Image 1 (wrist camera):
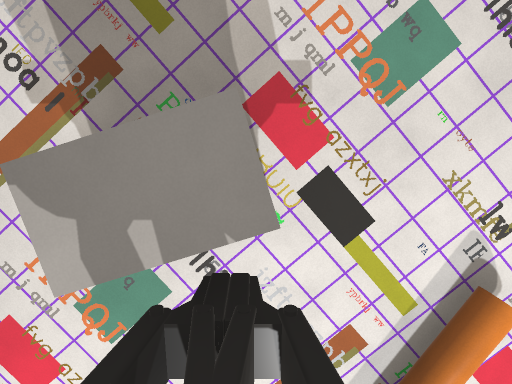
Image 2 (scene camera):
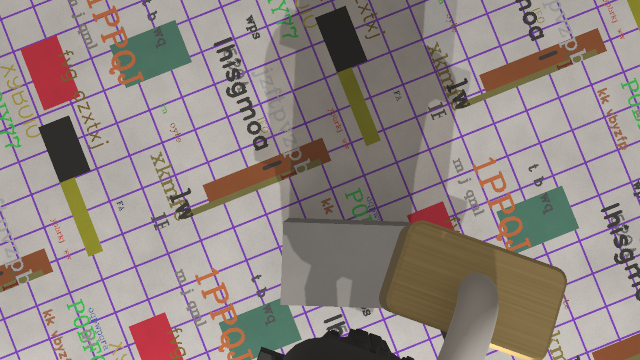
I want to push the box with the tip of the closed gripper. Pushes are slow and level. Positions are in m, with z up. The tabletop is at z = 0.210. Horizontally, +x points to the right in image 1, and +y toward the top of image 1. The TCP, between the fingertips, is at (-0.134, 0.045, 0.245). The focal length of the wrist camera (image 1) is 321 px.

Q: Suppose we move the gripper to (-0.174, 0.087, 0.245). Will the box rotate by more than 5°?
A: Yes

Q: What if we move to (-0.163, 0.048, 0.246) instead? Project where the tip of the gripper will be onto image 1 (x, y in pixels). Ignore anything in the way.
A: (159, 293)
